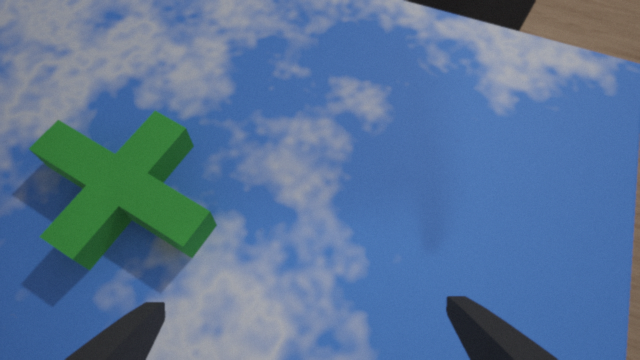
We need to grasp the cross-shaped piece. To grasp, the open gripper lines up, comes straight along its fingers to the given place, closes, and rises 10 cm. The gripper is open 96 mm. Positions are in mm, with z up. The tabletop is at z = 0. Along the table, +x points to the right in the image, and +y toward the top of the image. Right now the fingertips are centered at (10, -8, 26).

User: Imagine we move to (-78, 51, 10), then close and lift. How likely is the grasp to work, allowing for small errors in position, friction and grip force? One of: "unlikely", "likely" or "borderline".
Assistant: likely
